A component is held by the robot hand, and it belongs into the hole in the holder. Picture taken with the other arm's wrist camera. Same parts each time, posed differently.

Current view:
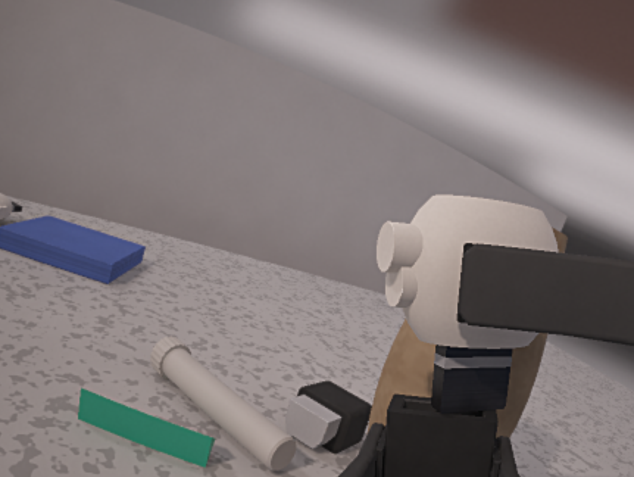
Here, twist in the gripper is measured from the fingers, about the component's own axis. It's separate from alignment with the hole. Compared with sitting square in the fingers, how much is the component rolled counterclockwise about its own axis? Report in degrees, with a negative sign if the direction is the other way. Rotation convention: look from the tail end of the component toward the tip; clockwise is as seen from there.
31
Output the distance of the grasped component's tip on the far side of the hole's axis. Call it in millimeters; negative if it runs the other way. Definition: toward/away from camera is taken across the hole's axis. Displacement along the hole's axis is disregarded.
1
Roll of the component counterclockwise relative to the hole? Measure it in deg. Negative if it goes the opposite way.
29
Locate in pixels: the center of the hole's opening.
[443, 407]
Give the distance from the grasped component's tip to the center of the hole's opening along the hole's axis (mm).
0

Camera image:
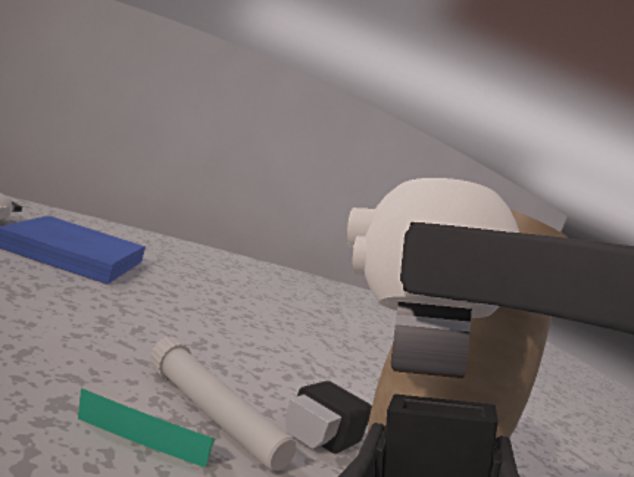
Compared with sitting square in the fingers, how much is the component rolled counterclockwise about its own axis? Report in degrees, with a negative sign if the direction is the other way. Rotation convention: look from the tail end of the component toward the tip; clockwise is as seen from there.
13
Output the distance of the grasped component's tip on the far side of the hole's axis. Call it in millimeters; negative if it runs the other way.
2
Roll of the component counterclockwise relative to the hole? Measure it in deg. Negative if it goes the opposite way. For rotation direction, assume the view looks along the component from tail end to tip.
0
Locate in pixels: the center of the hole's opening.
[443, 407]
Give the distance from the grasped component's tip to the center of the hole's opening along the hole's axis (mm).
6

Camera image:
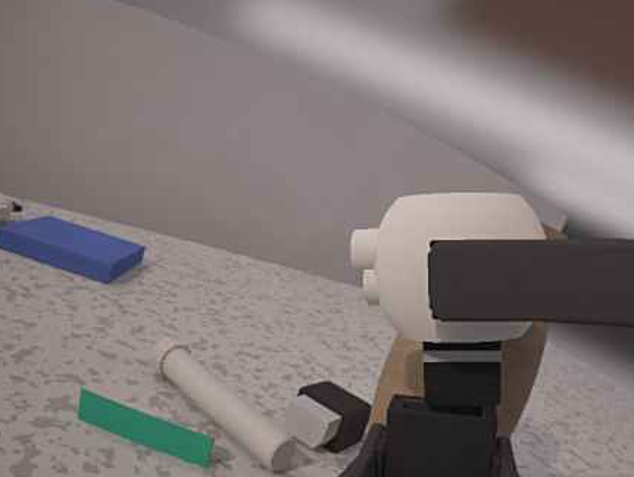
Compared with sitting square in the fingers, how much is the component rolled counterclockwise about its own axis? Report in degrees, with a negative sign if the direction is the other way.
5
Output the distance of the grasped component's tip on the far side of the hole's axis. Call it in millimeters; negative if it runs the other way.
1
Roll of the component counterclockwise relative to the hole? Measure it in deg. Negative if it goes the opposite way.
-2
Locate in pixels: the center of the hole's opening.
[443, 407]
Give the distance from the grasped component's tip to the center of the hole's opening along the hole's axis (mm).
1

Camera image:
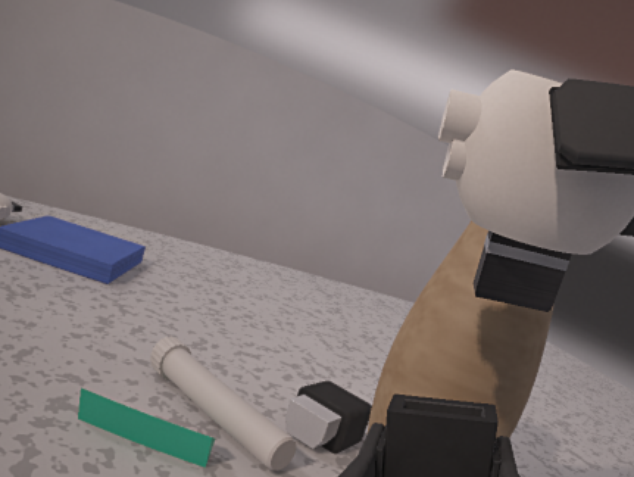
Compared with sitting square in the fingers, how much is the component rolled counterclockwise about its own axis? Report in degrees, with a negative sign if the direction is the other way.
8
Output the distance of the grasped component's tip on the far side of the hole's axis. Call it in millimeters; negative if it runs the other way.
0
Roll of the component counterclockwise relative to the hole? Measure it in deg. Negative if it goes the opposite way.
7
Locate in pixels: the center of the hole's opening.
[443, 407]
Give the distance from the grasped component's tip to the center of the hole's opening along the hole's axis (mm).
23

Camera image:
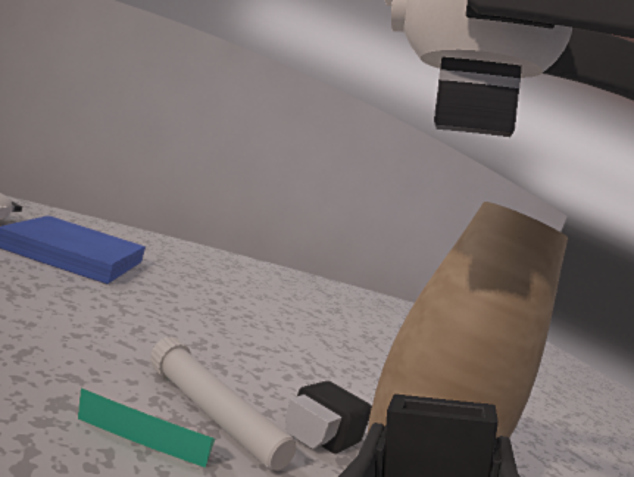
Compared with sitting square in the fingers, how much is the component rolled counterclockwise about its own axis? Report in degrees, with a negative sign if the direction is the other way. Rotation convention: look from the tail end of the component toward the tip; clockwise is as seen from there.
0
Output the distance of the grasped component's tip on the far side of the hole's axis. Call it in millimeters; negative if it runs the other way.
0
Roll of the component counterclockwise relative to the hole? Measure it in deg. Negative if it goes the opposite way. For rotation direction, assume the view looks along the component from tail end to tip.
0
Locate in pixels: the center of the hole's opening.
[443, 407]
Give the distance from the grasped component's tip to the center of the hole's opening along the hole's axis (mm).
53

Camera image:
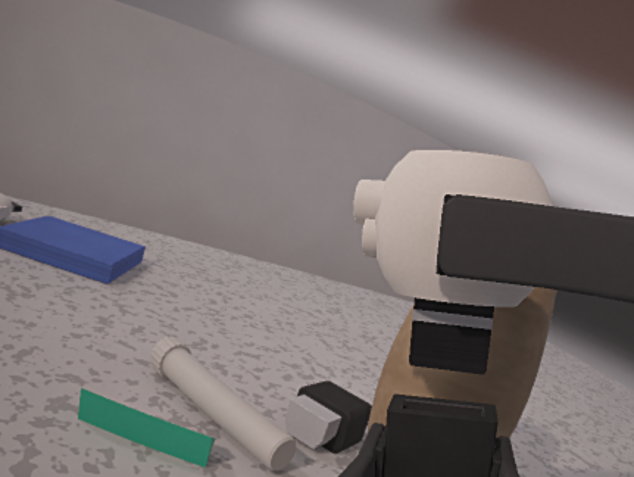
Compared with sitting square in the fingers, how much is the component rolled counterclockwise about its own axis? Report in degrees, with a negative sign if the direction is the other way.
-4
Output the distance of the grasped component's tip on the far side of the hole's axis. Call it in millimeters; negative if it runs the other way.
0
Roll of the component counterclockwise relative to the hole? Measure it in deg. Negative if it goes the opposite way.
-4
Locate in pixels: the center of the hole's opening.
[443, 407]
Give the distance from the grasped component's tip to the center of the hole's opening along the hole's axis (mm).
8

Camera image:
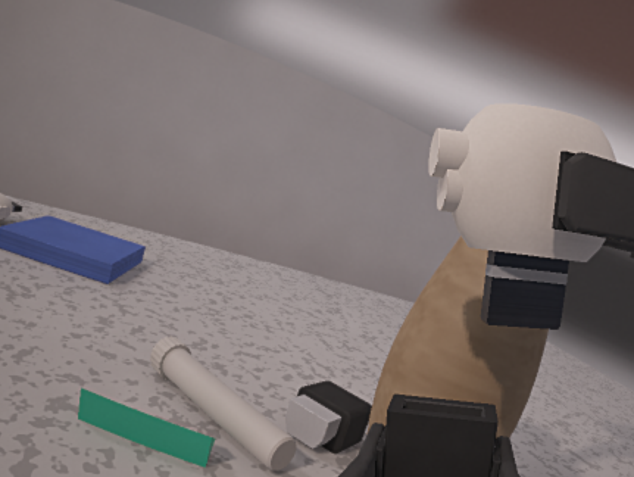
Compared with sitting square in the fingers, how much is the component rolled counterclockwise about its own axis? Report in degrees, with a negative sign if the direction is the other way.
-13
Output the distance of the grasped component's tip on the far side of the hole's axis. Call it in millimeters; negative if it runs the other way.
1
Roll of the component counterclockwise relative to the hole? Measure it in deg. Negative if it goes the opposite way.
14
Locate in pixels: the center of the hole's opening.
[443, 407]
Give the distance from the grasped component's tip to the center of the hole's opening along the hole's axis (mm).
18

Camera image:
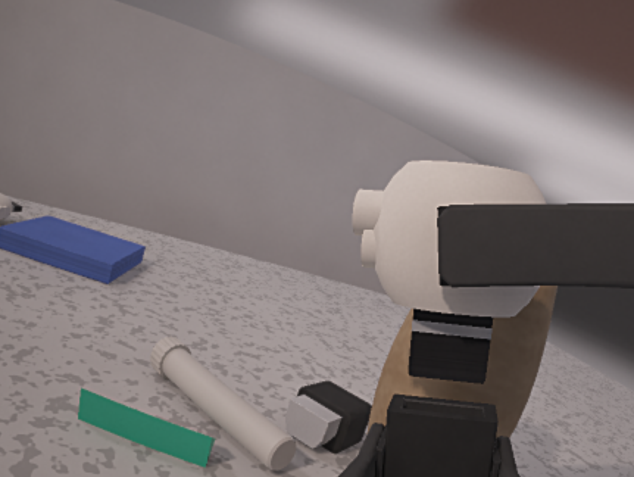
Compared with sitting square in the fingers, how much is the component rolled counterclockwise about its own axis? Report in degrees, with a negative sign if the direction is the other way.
0
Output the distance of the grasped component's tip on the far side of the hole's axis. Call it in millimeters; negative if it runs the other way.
0
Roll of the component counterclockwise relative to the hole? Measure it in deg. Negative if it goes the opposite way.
0
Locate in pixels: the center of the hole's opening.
[443, 407]
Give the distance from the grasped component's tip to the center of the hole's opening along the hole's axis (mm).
6
